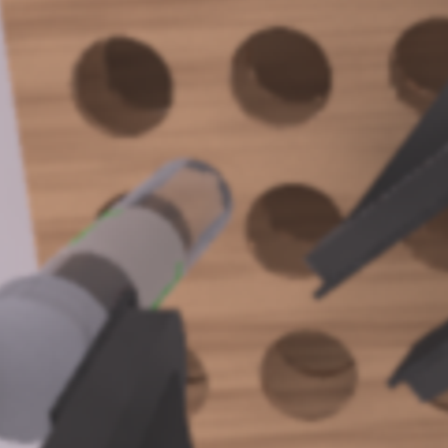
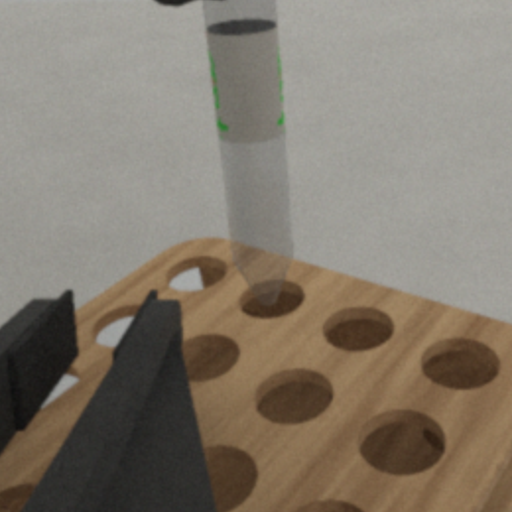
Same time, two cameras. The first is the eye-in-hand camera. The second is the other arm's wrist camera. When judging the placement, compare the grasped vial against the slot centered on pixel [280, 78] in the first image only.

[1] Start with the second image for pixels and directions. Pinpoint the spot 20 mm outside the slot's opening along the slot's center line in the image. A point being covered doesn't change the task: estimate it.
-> (281, 313)
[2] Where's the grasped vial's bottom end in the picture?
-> (267, 301)
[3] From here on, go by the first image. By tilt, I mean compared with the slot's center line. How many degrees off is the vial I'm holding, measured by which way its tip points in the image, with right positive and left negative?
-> 4°
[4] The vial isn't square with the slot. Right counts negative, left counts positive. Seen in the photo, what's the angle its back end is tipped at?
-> 4°
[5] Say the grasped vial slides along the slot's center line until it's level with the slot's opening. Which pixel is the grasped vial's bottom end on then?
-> (222, 162)
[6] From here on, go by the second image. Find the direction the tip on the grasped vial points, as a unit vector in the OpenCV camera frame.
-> [0.05, 0.87, 0.49]
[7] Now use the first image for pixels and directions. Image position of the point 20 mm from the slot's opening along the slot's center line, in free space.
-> (261, 104)
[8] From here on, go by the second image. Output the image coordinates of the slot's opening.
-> (293, 395)
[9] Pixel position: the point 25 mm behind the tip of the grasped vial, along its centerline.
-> (257, 190)
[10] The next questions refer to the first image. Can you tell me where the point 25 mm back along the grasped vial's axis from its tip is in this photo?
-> (161, 229)
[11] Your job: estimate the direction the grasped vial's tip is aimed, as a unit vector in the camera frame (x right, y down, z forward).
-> [0.08, -0.27, 0.96]
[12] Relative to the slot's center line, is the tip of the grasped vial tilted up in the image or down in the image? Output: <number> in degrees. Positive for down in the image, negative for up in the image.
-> +1
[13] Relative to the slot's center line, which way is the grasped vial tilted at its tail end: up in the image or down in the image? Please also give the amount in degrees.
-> 1° up
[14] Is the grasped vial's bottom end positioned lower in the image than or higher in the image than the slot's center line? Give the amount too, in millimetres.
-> 13.0 mm lower
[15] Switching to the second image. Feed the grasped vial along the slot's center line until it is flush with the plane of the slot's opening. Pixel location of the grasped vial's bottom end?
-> (274, 346)
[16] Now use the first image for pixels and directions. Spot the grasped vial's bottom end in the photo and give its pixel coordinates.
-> (208, 182)
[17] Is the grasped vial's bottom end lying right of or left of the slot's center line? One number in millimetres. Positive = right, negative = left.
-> -9.3
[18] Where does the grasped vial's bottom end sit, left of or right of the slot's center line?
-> Left
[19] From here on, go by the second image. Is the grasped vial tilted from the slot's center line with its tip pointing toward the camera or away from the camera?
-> Toward
